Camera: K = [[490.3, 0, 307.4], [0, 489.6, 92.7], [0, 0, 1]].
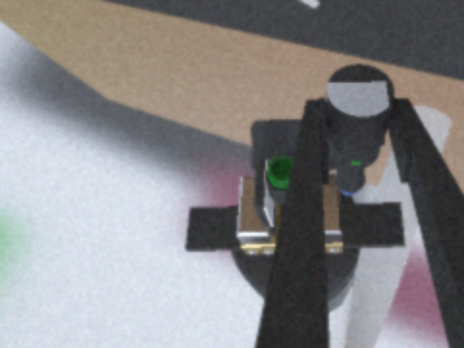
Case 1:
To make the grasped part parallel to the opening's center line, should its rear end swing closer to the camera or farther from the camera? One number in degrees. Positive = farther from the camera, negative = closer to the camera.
-8
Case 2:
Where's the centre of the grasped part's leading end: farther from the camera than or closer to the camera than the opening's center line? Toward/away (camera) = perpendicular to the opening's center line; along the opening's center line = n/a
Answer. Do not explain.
Closer
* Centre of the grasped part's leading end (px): x=349, y=187
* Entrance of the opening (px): x=282, y=168
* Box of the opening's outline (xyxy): [271, 158, 293, 178]
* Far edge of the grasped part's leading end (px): x=348, y=178
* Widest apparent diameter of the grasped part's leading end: 20 px
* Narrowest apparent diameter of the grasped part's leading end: 18 px
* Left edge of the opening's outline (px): x=271, y=168
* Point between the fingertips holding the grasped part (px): x=356, y=110
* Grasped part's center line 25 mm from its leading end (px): x=353, y=152
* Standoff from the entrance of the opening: 1 mm
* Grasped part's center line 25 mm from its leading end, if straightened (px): x=353, y=161
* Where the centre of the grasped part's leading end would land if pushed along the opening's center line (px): x=348, y=188
